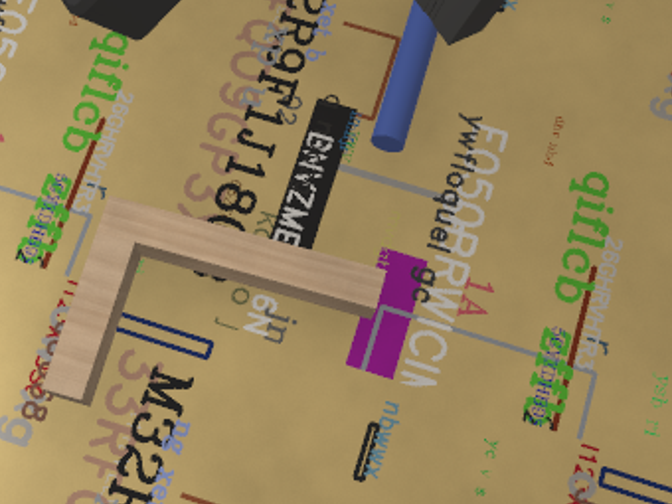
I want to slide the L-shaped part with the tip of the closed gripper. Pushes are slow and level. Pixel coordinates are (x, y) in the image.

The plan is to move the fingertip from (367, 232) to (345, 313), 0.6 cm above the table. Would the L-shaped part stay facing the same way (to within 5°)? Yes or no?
No
